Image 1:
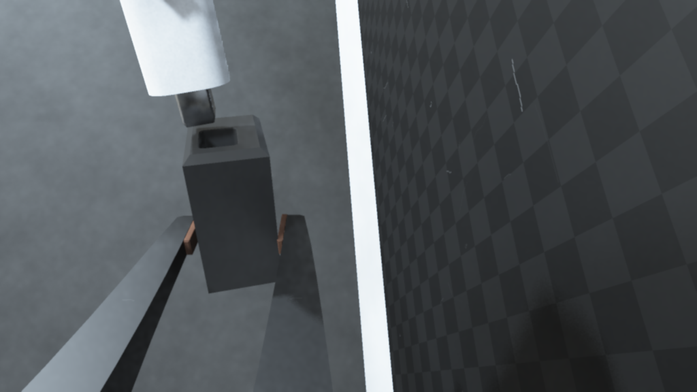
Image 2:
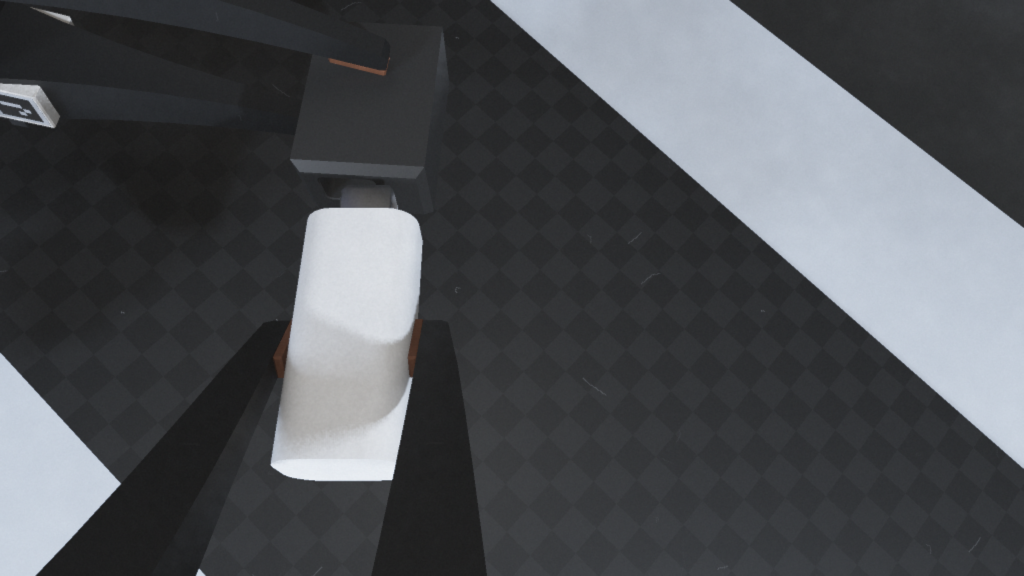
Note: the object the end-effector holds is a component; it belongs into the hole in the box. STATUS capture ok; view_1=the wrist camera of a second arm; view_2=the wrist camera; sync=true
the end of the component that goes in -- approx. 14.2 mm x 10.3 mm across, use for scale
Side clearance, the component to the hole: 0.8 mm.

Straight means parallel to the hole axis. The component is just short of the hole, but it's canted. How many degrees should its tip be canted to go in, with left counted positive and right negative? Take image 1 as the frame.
+5°
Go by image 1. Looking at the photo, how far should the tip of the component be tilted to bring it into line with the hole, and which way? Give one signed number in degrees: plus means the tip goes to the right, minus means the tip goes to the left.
-5°
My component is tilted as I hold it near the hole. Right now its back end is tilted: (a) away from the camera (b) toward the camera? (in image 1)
a
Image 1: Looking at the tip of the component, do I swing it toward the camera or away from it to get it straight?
Away
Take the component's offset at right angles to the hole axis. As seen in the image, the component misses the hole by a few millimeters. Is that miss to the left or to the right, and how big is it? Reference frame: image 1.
To the left, 4.5 mm
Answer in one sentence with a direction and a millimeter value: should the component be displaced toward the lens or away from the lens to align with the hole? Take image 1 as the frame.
It should be displaced 7.7 mm toward the lens.
